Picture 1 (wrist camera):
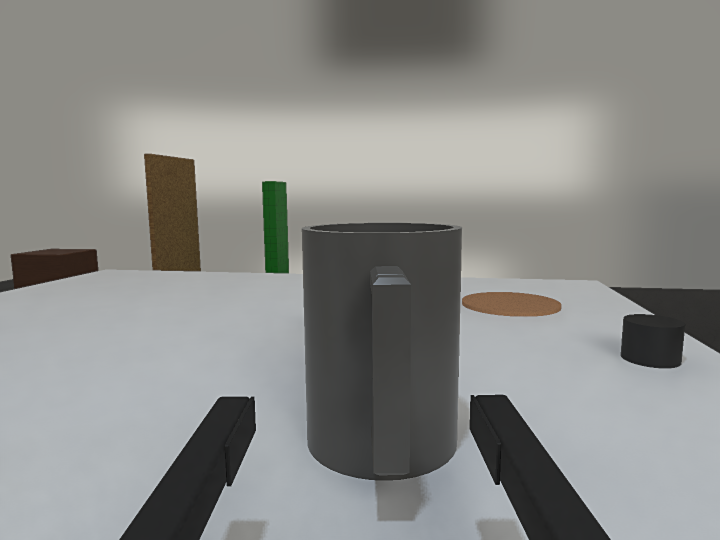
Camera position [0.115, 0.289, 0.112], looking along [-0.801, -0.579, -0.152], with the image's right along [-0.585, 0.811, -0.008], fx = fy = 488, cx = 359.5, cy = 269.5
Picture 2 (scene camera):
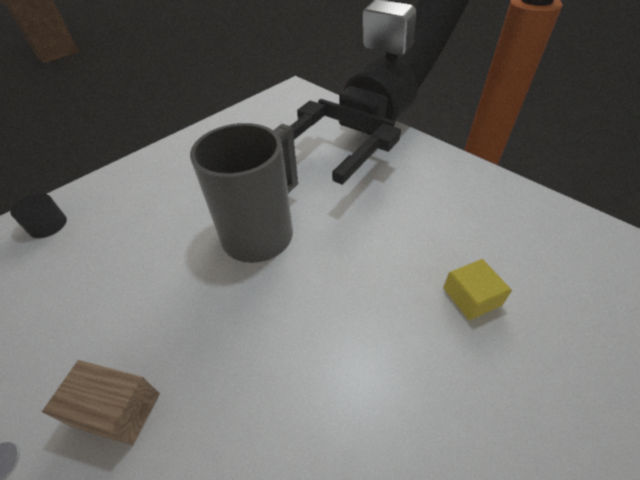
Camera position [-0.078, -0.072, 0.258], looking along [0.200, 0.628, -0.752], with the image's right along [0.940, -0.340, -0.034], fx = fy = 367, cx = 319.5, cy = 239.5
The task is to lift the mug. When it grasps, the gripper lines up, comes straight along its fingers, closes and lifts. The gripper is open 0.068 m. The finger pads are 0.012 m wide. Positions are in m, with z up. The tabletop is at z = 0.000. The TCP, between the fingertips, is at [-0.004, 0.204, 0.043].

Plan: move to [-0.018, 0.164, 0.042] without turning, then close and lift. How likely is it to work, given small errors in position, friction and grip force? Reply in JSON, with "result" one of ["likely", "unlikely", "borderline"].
{"result": "unlikely"}

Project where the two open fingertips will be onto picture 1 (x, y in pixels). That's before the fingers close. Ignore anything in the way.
[212, 377] and [388, 375]
